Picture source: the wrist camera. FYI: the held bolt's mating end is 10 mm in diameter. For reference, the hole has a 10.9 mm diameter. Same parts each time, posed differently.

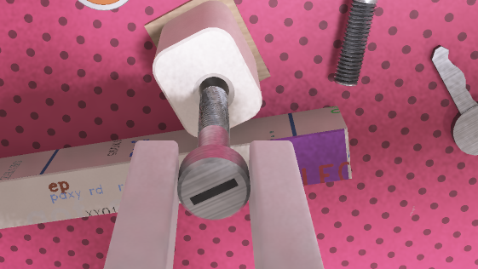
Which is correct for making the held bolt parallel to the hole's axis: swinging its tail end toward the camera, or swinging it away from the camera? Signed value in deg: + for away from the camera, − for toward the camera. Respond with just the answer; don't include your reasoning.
0
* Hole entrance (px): (213, 93)

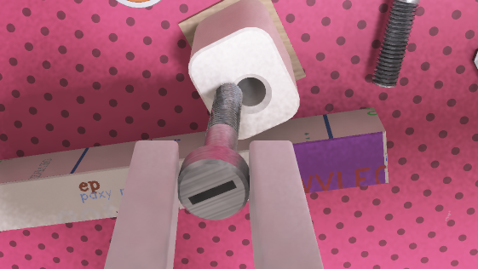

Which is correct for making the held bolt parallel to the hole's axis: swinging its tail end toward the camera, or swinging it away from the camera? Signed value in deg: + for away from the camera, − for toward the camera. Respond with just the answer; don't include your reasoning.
-1
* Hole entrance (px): (250, 94)

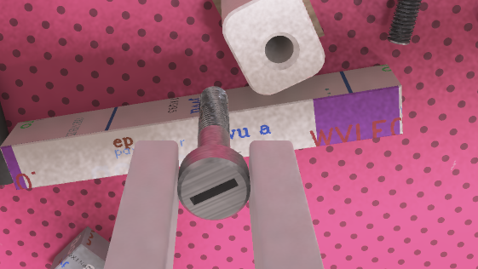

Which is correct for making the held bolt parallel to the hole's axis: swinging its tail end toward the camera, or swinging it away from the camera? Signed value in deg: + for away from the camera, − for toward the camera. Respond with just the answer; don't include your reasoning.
3
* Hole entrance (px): (279, 51)

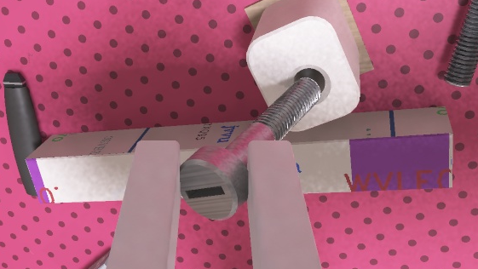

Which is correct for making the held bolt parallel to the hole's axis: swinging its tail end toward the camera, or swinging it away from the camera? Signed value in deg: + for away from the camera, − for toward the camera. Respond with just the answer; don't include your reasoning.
-6
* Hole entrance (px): (308, 85)
